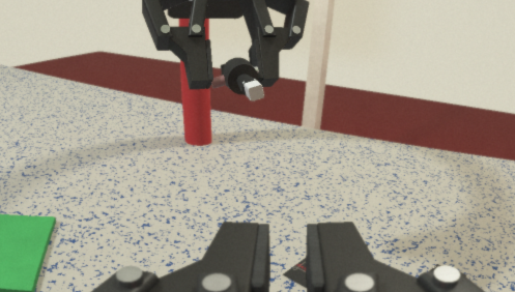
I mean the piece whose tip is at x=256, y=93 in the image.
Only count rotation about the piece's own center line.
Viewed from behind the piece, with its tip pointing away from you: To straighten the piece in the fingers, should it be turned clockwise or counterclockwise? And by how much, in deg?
15.0° counterclockwise
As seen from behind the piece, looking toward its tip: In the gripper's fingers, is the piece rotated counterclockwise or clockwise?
Clockwise
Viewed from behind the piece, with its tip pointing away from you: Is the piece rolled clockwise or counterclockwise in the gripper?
Clockwise
